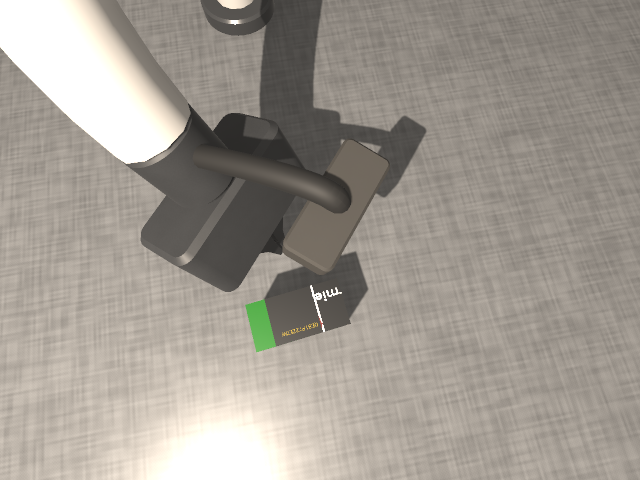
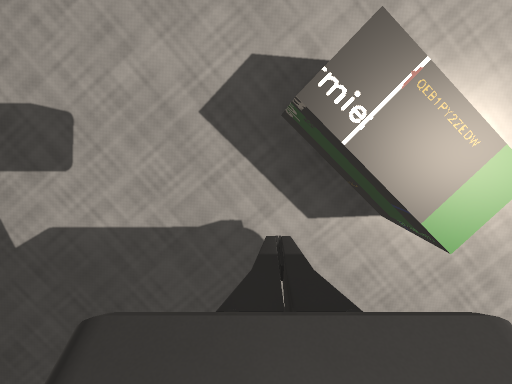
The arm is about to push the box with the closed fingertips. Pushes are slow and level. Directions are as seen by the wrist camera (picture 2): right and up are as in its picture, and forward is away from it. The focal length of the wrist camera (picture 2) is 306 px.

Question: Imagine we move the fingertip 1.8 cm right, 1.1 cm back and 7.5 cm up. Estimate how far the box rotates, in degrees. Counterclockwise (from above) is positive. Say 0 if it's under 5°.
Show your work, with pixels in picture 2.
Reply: The push goes from (277, 242) to (321, 73).
In picture 2, it goes mostly up.
The center of mass is at (381, 139).
The push's line passes left of the center of mass.
Pushing up, left of the center of mass, turns it clockwise.
Answer: -32

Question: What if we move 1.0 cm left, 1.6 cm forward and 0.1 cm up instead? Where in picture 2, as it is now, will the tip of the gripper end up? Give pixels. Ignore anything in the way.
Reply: (256, 235)
